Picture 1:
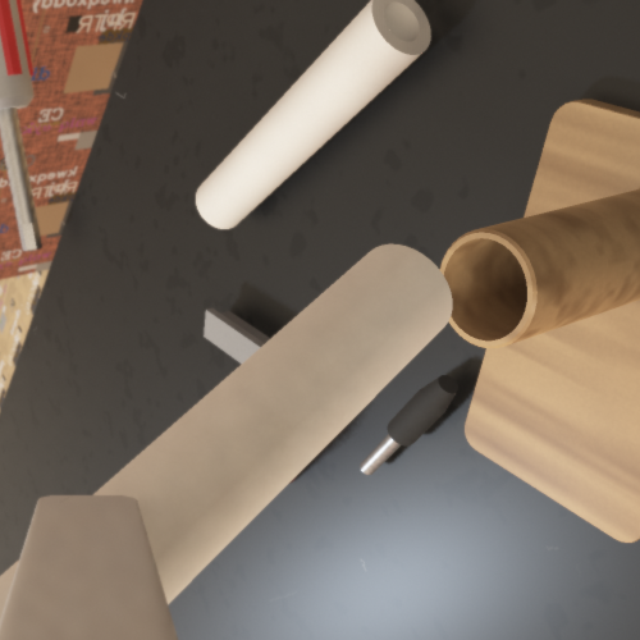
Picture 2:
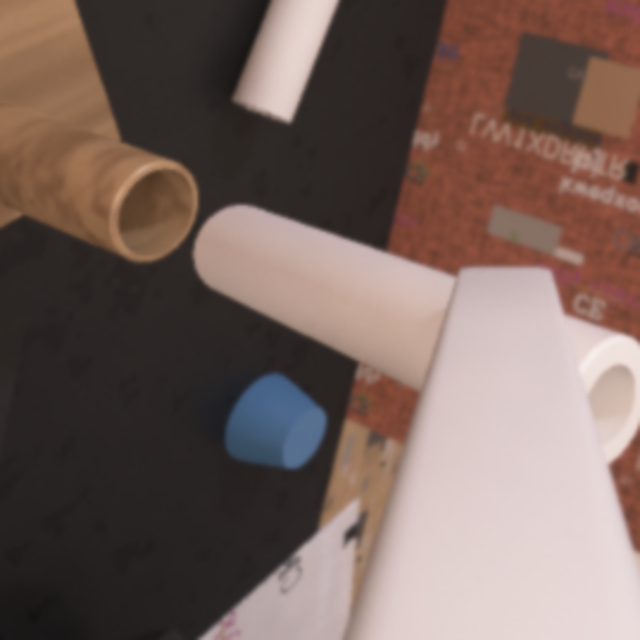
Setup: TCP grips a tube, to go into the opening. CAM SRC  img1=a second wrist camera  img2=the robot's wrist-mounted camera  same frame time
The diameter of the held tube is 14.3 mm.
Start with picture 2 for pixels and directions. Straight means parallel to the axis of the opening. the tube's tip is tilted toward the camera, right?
no
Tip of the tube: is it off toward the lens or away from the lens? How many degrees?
Away from the lens, 21°
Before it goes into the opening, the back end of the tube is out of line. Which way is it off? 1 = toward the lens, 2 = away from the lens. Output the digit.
1
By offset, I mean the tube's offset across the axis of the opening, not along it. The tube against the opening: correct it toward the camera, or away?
toward the camera
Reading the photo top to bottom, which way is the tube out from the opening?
Toward the bottom
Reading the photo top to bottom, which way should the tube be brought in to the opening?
Toward the top
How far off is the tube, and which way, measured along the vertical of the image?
1 mm toward the bottom
